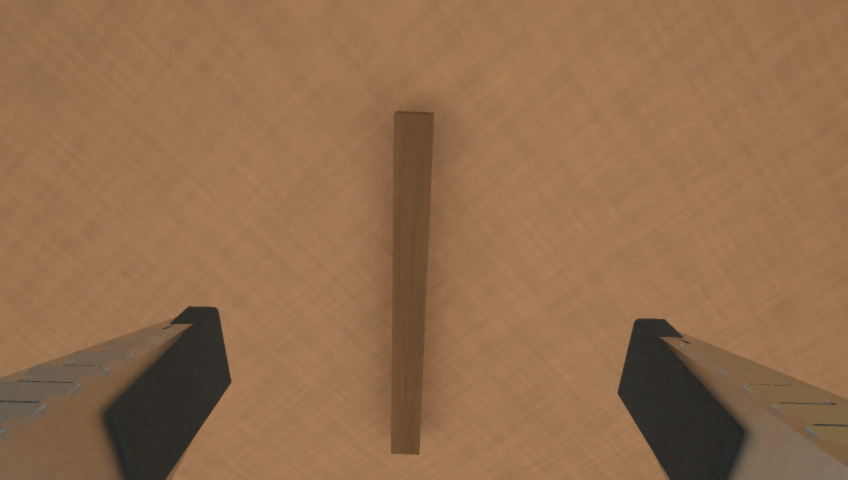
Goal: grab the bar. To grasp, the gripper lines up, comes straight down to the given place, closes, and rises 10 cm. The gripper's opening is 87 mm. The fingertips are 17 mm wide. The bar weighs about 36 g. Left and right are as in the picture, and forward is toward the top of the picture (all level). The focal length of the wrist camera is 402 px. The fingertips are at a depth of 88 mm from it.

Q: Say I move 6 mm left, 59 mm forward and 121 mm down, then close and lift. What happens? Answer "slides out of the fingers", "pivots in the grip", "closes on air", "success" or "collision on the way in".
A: closes on air

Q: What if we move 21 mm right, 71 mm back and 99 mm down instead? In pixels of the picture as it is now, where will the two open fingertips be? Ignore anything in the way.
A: (382, 348) and (553, 352)

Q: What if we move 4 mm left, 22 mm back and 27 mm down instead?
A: (269, 354) and (558, 362)

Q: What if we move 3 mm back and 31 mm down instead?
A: (277, 291) and (575, 299)

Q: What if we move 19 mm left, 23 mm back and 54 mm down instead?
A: (256, 310) and (494, 316)

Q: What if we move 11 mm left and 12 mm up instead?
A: (139, 384) and (595, 396)
